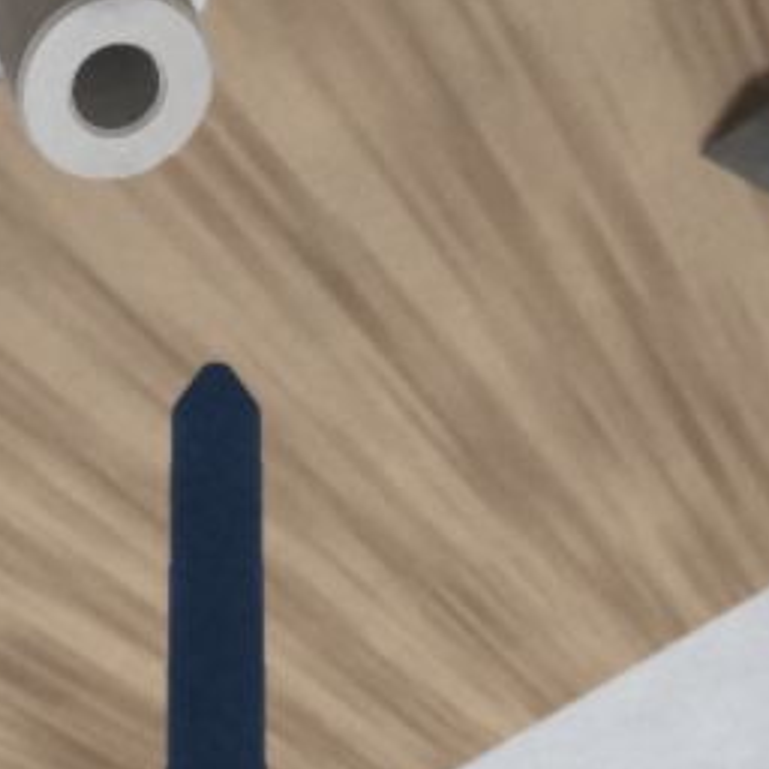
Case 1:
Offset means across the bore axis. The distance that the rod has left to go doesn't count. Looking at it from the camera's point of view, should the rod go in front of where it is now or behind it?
front
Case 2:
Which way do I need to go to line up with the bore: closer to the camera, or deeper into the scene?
Closer to the camera.
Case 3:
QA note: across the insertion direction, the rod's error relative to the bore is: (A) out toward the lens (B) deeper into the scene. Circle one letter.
B
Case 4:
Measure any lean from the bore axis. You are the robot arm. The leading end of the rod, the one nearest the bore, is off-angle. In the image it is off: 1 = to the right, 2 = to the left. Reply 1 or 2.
1
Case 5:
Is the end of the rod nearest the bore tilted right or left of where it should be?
right
